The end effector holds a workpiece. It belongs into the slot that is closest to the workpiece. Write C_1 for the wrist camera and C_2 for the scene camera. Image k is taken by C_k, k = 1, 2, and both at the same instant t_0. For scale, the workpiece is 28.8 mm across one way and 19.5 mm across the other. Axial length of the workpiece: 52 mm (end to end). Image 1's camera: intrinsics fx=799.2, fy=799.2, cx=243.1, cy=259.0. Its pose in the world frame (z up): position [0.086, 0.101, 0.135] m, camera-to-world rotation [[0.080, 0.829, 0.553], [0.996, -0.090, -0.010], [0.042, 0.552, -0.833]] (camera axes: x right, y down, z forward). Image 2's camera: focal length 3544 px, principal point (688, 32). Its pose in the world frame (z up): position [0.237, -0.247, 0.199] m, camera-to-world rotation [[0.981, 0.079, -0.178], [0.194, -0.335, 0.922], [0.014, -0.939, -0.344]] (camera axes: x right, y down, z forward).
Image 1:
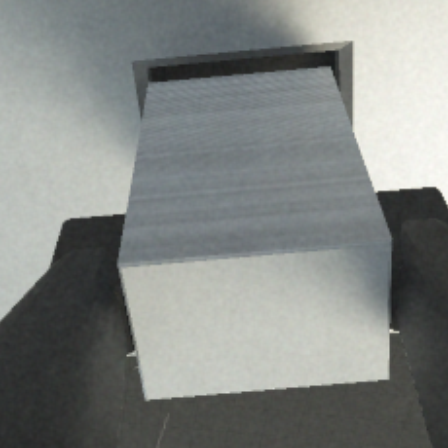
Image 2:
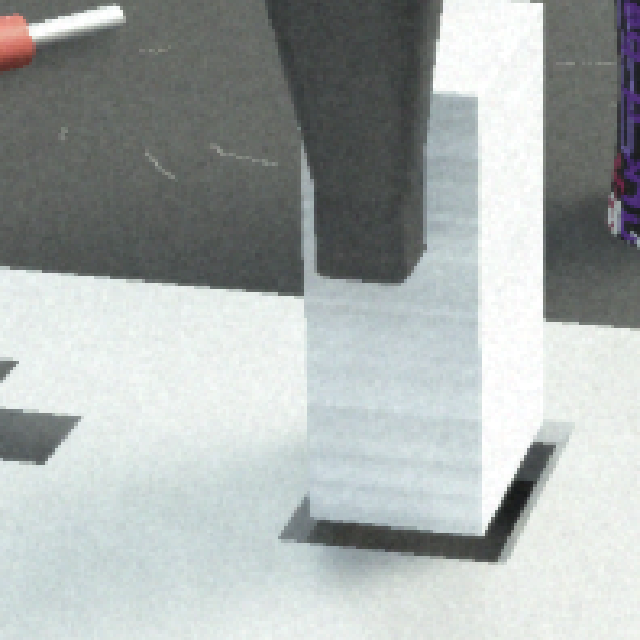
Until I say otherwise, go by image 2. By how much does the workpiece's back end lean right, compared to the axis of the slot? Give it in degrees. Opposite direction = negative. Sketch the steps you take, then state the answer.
Tip at (430, 469)
30 mm back along its center line: (426, 225)
If it were straight, that would be at (426, 224)
The difference has a component of 0.2 px left
At about 9.09 px/mm, that's 0.2 / 9.09 = 0.0 mm
Its back end leans asin(0.0 / 30) = 0° that way
Answer: 0
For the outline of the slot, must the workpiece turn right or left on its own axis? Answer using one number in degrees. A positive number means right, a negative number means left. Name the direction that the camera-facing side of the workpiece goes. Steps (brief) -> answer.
Across its tip, its midline runs from (347, 460) to (513, 478)
Matched to the slot, that would run from (347, 460) to (513, 478)
So it's rolled about 0°
Answer: 0
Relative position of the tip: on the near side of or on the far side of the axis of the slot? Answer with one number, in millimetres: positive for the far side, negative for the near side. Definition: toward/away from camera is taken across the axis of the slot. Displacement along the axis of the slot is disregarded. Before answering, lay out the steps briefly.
Image 2: tip at (430, 469), slot at (432, 479)
Image 1: tip at (244, 130), slot at (248, 126)
Let g be the gap along the axis, d the offset away from image 2's camera, and s the offset to the right in image 2
s ≈ -0.3 mm
In image 2 it looks 1.1 mm out along the axis: 0.89 g + 0.46 d = 1.1
In image 1 it looks -0.8 mm across the axis (right is positive): 0.97 d + 0.24 s = -0.8
Solving: g = 1.6 mm, d = -0.8 mm
Answer: -0.8
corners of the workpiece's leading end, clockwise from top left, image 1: (148, 82), (330, 65), (332, 175), (165, 190)
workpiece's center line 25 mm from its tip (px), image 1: (250, 206)
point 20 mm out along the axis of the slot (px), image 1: (255, 183)
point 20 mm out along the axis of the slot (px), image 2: (430, 318)
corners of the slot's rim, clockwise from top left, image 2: (377, 410), (557, 428), (492, 554), (299, 533)
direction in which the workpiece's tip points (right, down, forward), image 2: [-0.01, 0.94, 0.35]
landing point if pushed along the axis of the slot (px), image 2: (430, 482)
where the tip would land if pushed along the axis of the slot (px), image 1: (243, 126)
